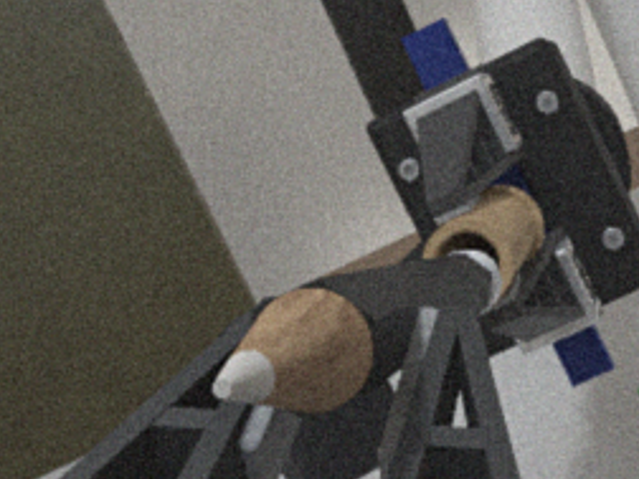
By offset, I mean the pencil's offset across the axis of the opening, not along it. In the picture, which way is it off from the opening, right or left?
right
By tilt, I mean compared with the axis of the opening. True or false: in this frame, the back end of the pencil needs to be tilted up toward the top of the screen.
False
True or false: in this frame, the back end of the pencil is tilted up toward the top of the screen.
True
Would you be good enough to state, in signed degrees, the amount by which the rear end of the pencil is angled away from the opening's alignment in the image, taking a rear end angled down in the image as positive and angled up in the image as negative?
-6.7°
